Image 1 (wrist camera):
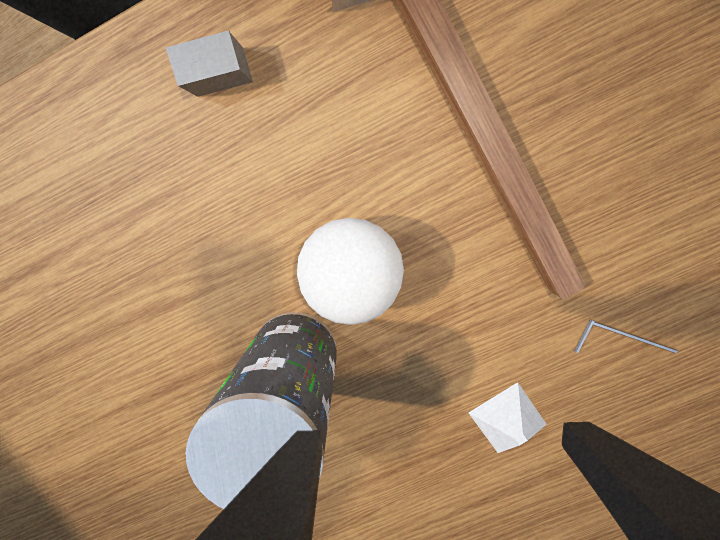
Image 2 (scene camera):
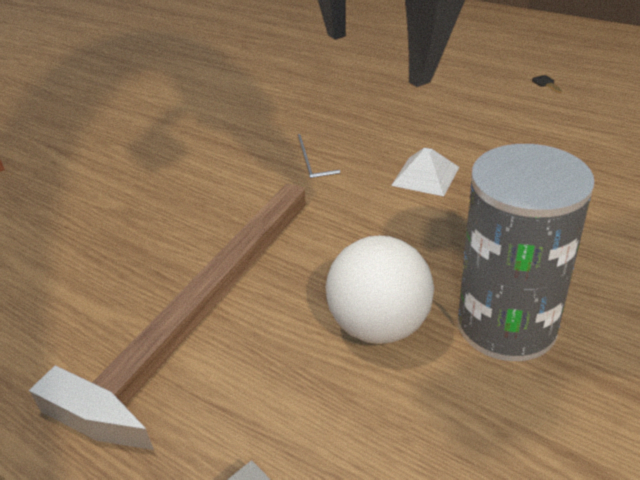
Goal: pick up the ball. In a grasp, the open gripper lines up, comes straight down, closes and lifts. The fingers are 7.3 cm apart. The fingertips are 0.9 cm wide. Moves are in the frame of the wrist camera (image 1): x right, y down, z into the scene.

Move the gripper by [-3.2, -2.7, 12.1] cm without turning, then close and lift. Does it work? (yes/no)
no

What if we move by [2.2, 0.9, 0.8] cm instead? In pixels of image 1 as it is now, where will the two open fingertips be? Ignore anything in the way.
[391, 457] and [616, 450]

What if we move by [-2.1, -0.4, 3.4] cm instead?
[277, 391] and [462, 385]

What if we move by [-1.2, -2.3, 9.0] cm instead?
[315, 322] and [450, 318]

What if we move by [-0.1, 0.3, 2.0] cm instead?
[323, 424] and [528, 418]
